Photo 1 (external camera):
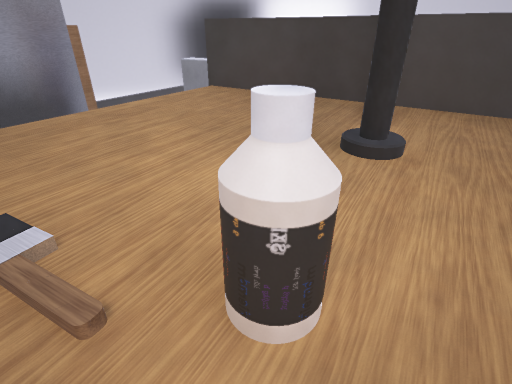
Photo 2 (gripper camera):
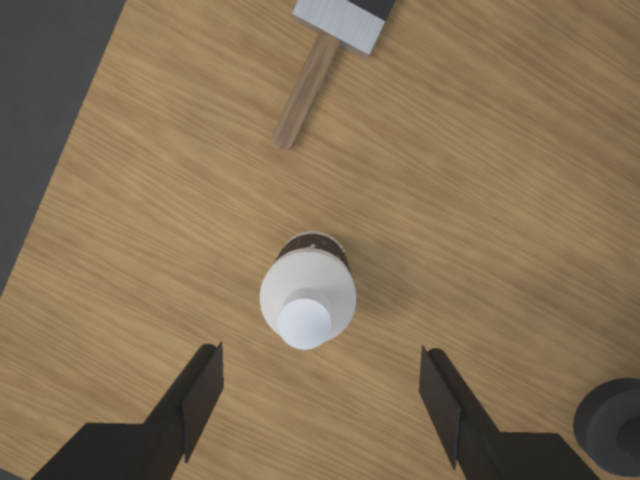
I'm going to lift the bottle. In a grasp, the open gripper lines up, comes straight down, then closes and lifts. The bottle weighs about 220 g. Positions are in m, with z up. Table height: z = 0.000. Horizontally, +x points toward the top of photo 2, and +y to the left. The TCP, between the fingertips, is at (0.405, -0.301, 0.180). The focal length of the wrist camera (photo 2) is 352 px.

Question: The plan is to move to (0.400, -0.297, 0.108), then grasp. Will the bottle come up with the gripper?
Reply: Yes
